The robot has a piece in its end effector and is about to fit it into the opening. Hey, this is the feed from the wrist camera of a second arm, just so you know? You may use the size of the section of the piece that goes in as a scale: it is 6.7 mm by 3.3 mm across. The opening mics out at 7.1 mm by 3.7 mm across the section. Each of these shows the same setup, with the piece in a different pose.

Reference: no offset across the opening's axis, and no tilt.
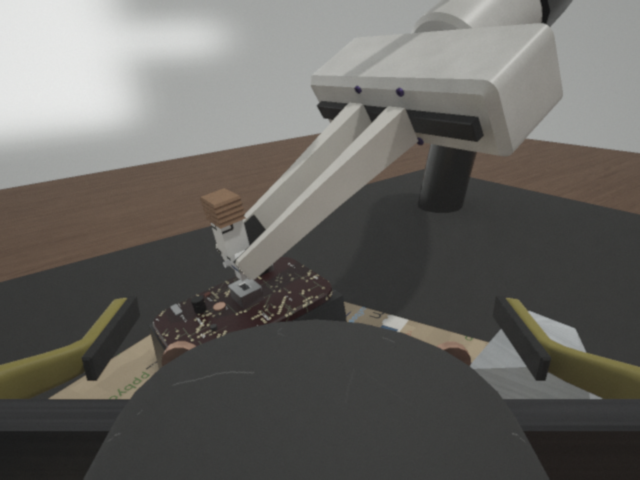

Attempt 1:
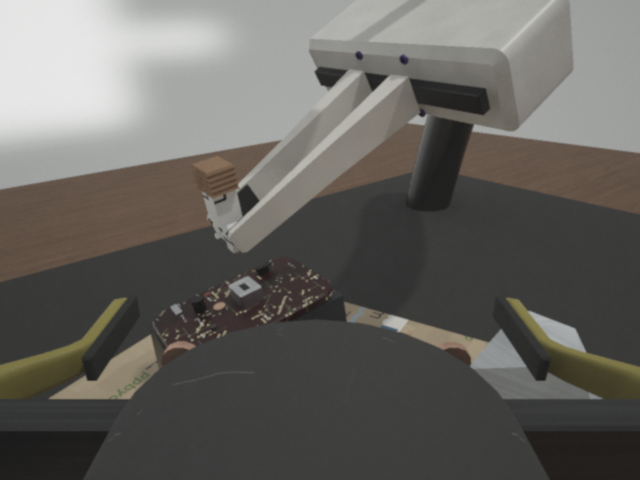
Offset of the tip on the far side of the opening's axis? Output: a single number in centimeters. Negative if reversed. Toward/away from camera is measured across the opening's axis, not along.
0.00
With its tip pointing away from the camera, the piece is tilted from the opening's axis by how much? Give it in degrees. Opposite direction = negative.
+4.1
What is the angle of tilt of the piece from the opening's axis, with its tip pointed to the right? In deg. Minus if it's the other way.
-0.9
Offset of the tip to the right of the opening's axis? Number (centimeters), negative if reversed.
-0.01
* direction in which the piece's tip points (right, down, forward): [0.12, 0.85, 0.51]

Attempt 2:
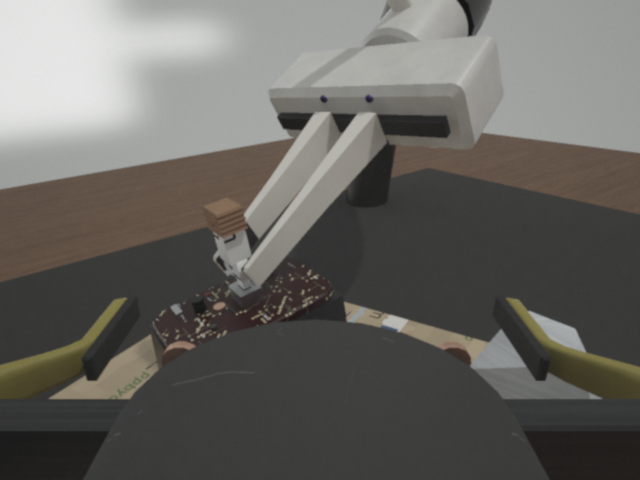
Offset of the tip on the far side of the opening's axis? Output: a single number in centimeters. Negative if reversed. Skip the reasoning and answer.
+0.01
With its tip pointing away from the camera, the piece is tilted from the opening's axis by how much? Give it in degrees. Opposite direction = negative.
0.0
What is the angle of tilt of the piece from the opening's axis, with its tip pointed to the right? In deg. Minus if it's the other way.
0.0
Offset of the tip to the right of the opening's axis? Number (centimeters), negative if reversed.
-0.02
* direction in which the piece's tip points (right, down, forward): [0.16, 0.88, 0.45]

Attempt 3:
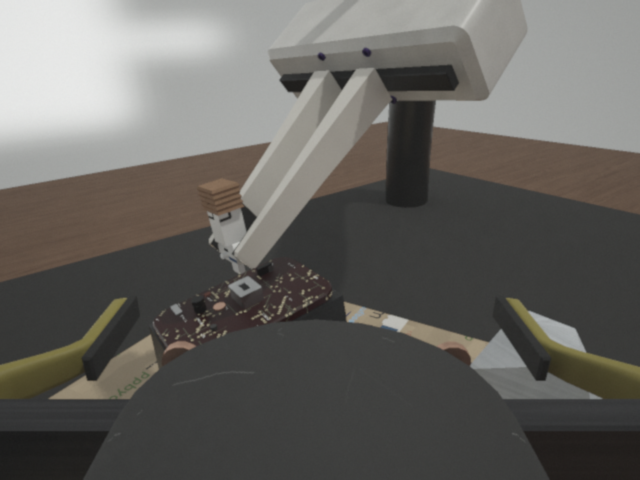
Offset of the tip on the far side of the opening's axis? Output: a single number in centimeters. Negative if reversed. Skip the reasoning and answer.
-0.37
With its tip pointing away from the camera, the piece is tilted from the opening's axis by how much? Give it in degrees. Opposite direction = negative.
-4.5
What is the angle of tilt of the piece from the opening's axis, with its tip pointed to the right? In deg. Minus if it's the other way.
-0.8
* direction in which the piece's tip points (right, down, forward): [0.17, 0.91, 0.38]

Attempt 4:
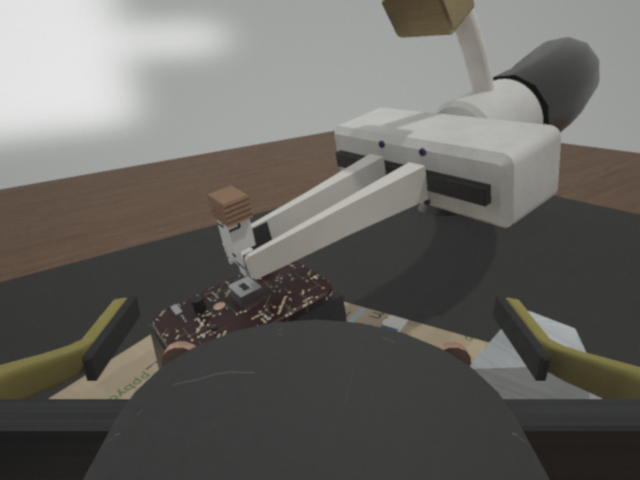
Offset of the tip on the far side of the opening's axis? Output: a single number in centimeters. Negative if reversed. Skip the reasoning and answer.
+0.27
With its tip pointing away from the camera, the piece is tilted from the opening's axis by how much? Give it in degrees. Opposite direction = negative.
+3.7
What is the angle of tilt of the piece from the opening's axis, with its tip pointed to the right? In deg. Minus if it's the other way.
-1.2
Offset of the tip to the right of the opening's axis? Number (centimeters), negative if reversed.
+0.26
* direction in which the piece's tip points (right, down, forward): [0.12, 0.86, 0.50]

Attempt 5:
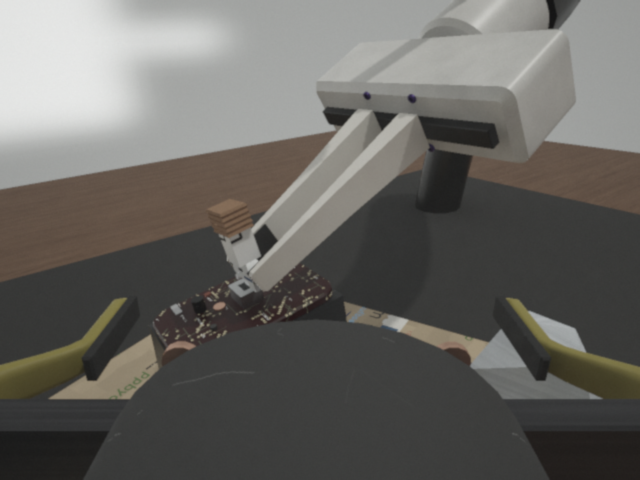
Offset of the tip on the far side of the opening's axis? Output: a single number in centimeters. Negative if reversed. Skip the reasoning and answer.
-0.95
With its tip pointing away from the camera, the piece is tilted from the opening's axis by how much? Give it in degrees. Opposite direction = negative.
-5.3
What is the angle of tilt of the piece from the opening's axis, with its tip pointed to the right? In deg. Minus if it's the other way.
+4.9
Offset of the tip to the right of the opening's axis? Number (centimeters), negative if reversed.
+0.53
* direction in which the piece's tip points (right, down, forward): [0.26, 0.89, 0.38]

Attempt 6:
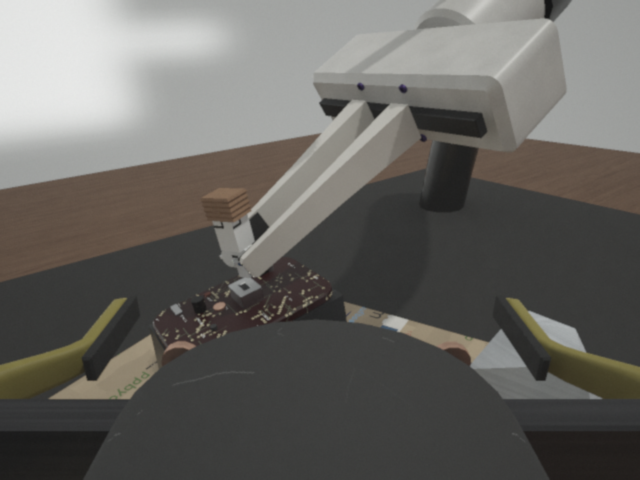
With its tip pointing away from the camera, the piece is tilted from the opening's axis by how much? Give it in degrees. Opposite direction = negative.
-2.7
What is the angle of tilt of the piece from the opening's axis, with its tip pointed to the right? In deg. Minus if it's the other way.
+0.7
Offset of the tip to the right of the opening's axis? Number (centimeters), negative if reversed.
+0.25
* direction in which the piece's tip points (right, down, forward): [0.18, 0.89, 0.41]

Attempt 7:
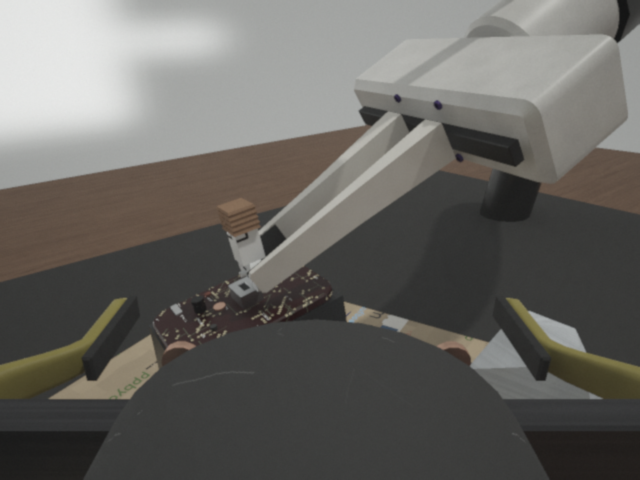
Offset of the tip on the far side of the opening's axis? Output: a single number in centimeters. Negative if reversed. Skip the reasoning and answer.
-0.70
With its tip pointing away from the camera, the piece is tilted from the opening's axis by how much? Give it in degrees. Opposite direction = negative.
-4.9
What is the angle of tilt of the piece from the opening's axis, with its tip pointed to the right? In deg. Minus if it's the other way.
+1.3
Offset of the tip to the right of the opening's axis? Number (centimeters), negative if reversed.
+0.67
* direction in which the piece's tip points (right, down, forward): [0.20, 0.90, 0.38]
